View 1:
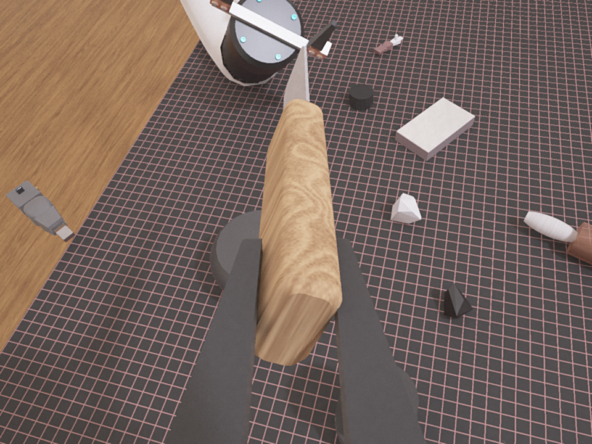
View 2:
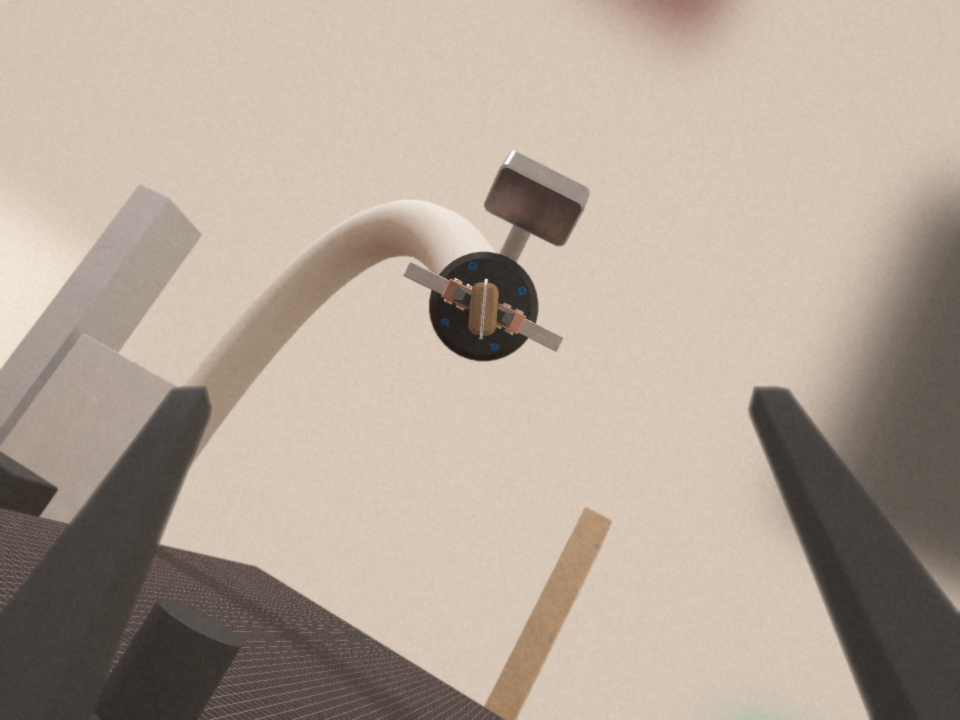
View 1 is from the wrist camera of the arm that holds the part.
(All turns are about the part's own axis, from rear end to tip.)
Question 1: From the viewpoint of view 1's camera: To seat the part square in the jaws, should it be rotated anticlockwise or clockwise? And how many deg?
anticlockwise, 21.4°
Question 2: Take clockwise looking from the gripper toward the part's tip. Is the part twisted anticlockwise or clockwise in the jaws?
clockwise
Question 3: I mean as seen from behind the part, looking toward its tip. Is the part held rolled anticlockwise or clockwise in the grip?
clockwise
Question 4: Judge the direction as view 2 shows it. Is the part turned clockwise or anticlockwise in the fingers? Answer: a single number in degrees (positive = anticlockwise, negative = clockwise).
21.4
